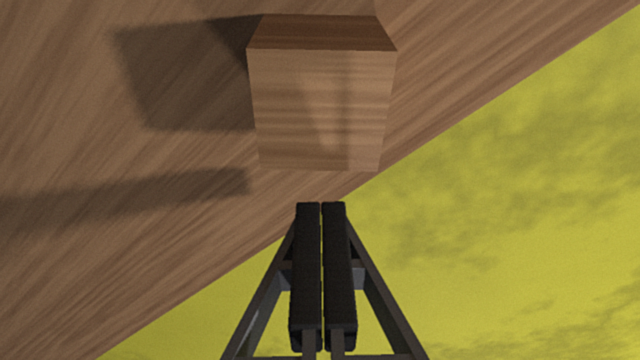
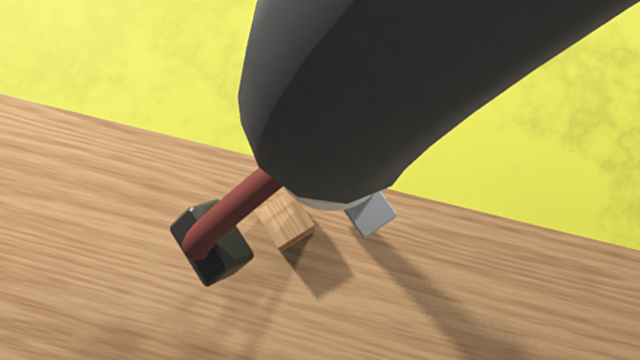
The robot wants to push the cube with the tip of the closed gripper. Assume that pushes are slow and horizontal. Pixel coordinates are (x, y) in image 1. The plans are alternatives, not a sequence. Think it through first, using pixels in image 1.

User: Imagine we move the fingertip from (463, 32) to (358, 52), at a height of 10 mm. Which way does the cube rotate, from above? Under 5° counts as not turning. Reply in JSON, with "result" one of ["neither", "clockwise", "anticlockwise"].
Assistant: Center of mass: (319, 90)
Looking along the push, its line passes 6 mm right of the center of mass.
Pushing on the right turns it counterclockwise.
Answer: {"result": "anticlockwise"}

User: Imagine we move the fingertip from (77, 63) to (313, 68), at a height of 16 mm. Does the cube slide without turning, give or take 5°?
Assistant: Center of mass: (319, 90)
Looking along the push, its line passes 6 mm left of the center of mass.
Pushing on the left turns it clockwise.
Answer: No.
